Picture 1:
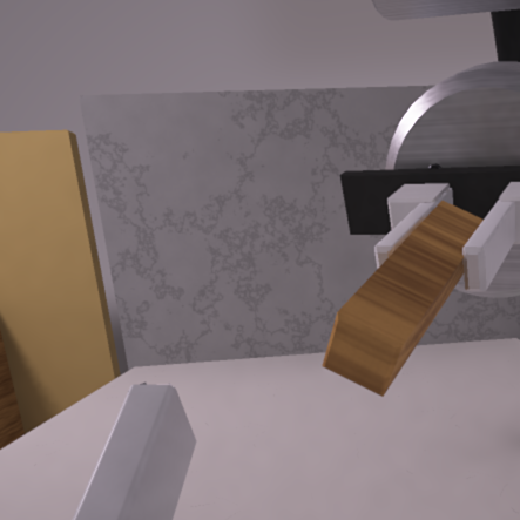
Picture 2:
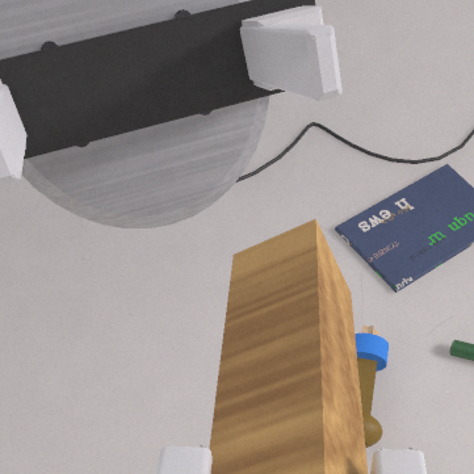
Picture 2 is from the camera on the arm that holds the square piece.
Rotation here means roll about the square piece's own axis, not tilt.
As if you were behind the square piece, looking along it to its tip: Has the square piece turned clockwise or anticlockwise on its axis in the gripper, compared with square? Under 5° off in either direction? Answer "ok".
Anticlockwise
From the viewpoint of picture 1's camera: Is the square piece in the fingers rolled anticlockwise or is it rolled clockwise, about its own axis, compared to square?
Clockwise
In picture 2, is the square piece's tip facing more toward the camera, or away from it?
Away
